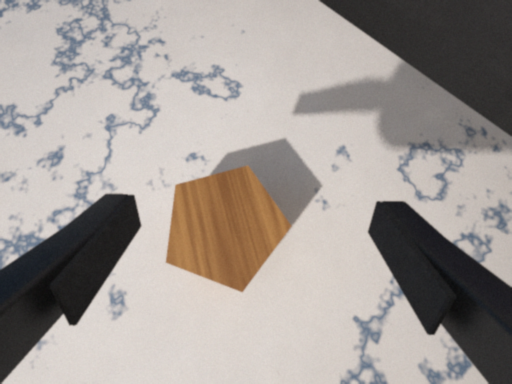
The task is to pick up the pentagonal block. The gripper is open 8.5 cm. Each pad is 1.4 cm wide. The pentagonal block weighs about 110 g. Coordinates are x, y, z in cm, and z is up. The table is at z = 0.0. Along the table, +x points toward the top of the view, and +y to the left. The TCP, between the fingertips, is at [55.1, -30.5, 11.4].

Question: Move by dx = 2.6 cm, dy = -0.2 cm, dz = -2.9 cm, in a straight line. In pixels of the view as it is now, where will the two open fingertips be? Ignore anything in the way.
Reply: [173, 172] and [344, 176]

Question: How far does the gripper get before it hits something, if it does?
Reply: All the way

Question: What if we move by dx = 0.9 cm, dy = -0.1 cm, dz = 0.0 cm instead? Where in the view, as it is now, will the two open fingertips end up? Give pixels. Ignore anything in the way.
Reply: [145, 187] and [371, 194]

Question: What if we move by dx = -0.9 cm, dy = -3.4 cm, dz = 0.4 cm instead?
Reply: [231, 233] and [478, 239]

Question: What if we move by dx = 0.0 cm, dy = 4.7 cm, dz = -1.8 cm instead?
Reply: [46, 219] and [244, 224]

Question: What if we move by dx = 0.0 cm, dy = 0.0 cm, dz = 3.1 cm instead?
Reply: [86, 184] and [425, 193]

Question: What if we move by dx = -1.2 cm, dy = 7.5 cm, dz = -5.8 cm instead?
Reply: [44, 253] and [196, 257]

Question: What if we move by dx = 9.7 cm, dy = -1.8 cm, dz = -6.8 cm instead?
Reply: [220, 97] and [339, 100]
